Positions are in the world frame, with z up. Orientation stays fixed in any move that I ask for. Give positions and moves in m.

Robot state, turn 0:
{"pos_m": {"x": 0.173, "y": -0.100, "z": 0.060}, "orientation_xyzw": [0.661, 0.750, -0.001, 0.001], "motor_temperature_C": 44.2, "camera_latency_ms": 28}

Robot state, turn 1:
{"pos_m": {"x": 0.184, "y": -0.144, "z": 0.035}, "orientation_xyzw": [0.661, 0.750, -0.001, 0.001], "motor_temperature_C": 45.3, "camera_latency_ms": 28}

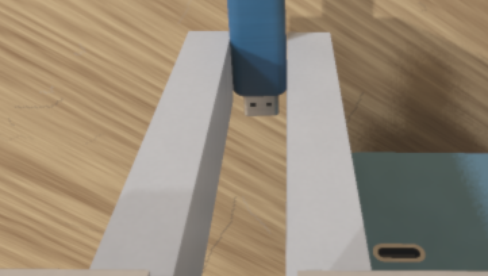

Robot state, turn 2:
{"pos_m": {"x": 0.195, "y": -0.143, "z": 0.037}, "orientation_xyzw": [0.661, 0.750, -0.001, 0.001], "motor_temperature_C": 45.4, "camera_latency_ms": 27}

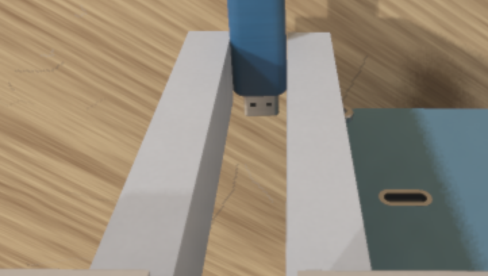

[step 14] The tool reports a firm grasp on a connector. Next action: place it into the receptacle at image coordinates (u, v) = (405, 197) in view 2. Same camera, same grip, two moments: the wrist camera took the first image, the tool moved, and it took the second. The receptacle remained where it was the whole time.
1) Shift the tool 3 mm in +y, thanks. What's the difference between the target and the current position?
{"x": 0.000, "y": 0.003, "z": 0.000}
